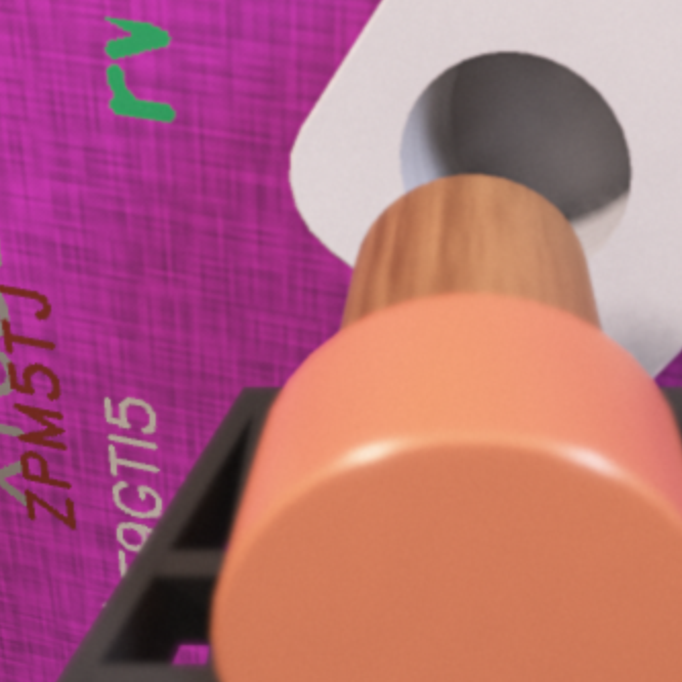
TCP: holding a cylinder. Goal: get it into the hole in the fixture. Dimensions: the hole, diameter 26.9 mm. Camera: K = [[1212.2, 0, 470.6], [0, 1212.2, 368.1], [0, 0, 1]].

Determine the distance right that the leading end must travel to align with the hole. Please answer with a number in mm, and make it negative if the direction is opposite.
0.2
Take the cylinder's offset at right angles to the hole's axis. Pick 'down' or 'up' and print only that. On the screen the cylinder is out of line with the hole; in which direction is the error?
down
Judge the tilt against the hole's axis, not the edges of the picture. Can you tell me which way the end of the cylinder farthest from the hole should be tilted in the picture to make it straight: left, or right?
Left
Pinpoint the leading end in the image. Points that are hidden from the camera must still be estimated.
(471, 281)
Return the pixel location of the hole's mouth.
(512, 170)
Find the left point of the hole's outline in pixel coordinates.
(399, 161)
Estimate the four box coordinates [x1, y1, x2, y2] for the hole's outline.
[400, 51, 631, 280]
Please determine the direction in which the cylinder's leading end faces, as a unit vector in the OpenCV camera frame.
[0.00, -0.47, 0.88]
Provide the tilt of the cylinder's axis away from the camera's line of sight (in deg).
24 degrees
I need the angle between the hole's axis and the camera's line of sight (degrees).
23 degrees
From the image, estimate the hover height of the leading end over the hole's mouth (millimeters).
17.5 mm
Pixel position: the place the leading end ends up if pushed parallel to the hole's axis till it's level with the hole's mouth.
(510, 222)
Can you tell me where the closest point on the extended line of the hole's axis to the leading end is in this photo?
(473, 225)
